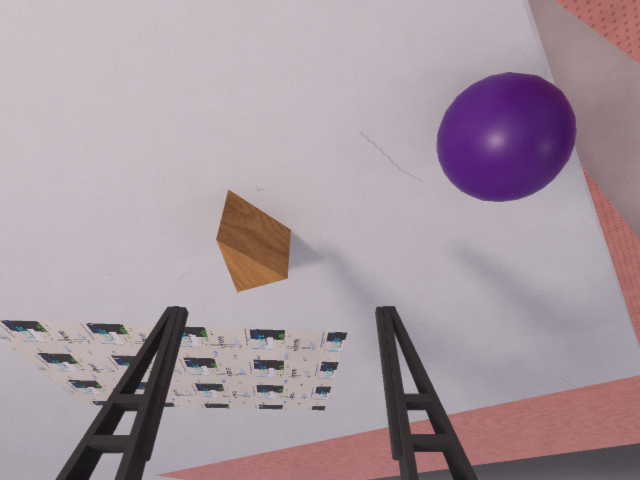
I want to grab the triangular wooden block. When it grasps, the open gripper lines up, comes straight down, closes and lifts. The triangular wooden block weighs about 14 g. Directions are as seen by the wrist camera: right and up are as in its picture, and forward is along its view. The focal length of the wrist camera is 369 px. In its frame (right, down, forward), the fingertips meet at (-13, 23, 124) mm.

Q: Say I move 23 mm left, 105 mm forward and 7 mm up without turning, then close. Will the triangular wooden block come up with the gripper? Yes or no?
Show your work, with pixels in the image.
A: Open fingertips: (212, 266) and (313, 266)
Their height above the table: 9 mm
Way in: clear.
Between the pads: nothing. They close 9 mm to the side of it.
Answer: No

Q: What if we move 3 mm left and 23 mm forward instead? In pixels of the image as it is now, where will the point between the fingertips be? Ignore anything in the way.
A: (279, 298)

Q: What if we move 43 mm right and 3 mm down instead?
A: (410, 317)

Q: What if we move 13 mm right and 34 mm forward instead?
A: (320, 294)

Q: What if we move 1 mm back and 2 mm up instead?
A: (281, 303)
